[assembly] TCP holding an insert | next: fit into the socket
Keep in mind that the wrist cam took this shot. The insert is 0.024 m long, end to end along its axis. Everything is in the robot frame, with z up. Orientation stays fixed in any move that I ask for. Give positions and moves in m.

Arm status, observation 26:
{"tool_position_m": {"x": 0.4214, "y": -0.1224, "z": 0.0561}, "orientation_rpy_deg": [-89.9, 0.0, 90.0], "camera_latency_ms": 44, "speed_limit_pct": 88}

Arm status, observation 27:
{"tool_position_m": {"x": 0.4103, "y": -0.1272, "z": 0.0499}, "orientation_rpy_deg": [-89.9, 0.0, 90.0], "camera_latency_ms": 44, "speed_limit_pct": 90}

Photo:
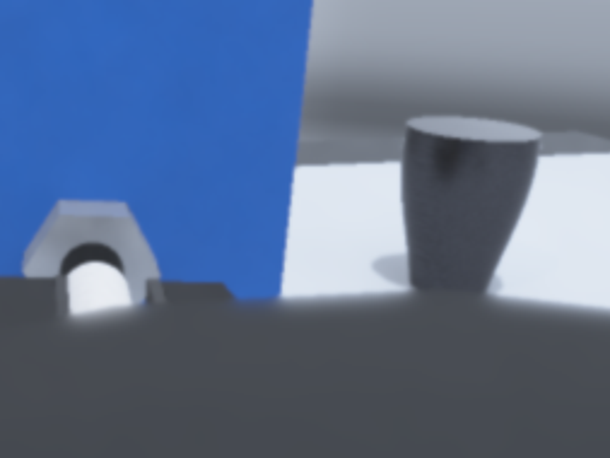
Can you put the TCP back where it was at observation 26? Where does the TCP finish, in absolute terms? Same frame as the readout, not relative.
{"x": 0.4214, "y": -0.1224, "z": 0.0561}
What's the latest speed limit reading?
90%
